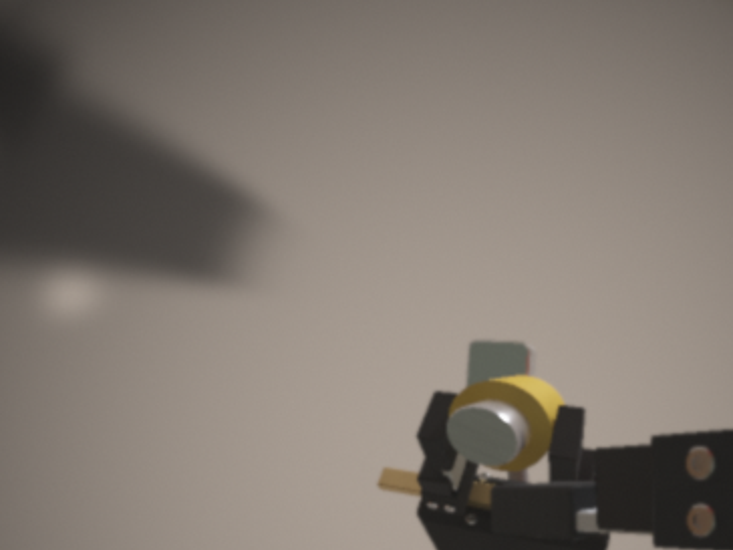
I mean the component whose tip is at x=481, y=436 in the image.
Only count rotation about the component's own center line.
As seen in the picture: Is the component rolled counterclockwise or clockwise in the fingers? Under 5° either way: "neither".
clockwise

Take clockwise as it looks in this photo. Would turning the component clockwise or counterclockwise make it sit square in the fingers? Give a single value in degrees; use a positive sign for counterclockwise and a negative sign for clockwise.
15
